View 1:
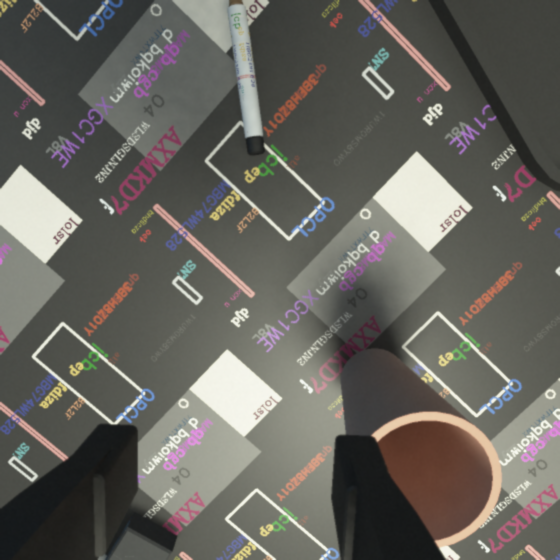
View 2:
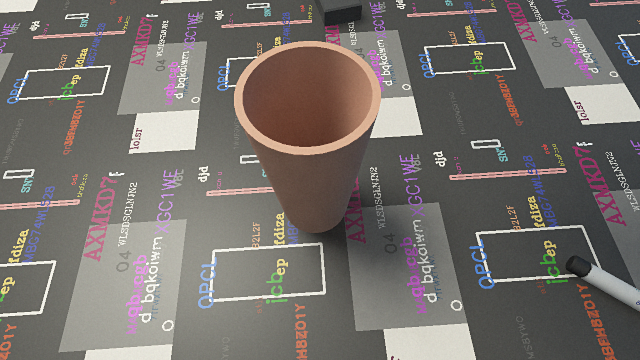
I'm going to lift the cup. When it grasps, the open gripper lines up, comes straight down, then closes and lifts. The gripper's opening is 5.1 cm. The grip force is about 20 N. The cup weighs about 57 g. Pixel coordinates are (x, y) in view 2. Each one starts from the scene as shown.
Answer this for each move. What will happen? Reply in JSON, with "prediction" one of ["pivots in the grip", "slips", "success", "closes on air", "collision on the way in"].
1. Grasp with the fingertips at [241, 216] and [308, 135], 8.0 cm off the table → {"prediction": "success"}
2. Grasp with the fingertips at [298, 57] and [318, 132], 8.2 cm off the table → {"prediction": "success"}
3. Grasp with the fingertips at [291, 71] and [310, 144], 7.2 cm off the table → {"prediction": "success"}
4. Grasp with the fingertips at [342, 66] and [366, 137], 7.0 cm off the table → {"prediction": "collision on the way in"}
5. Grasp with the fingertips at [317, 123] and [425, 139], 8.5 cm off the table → {"prediction": "success"}
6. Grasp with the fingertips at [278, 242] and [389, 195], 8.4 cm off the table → {"prediction": "closes on air"}
